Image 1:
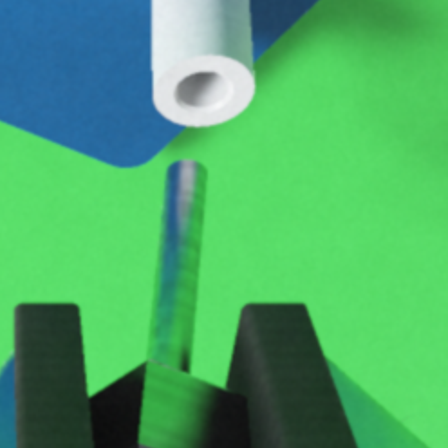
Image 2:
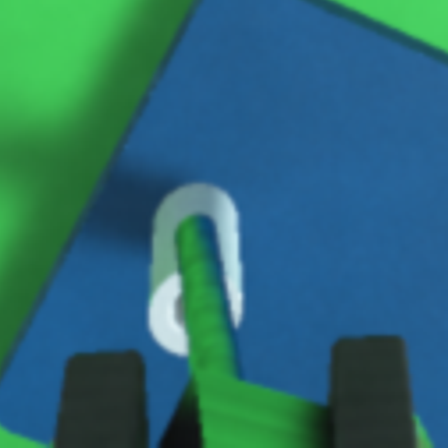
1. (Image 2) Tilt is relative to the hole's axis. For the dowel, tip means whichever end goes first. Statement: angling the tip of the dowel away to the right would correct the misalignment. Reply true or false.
true

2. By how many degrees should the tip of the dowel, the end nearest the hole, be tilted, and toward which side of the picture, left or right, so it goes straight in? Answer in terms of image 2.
6° to the right

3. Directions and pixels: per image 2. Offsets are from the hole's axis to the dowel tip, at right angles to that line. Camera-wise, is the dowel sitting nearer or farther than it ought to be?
nearer

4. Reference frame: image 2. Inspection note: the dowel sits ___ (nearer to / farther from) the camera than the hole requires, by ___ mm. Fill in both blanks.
Nearer to, 10.0 mm
